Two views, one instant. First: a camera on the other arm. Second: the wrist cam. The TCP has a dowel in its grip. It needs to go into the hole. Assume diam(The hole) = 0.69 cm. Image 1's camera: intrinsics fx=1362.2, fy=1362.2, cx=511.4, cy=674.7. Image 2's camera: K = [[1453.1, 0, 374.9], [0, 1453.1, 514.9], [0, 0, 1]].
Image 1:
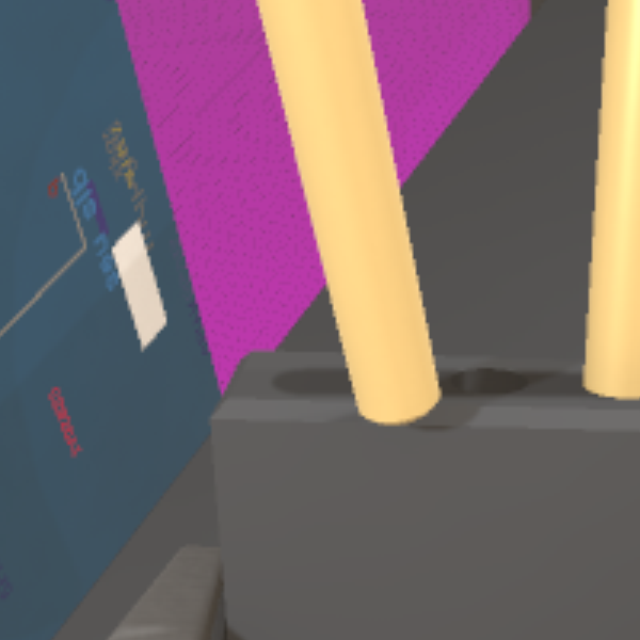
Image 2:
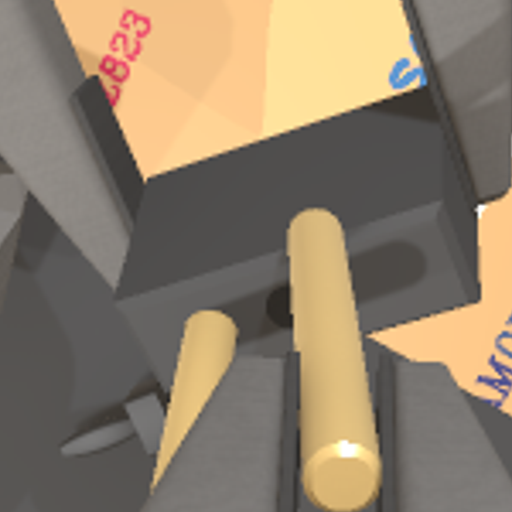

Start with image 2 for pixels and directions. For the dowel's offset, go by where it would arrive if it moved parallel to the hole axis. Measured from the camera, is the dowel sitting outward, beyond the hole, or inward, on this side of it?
Inward
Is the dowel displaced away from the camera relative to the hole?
No
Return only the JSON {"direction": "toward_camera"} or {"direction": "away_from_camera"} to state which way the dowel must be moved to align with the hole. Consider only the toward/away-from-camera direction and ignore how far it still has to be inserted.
{"direction": "away_from_camera"}
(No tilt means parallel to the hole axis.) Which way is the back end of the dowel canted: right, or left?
It's canted right.
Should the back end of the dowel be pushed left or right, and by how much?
Left, 4°
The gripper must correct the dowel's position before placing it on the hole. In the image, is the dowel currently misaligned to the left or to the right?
To the right
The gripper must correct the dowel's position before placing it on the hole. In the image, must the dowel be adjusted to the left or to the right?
To the left
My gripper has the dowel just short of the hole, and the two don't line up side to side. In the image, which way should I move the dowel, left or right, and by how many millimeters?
Left, 1.8 mm
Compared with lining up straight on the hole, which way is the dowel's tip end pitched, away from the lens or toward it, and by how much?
Away from the lens, 15°
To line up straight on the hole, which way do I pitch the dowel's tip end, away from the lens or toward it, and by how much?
Toward the lens, 15°
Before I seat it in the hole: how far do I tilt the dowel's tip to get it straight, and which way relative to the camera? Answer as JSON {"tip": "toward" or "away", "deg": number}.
{"tip": "toward", "deg": 15}
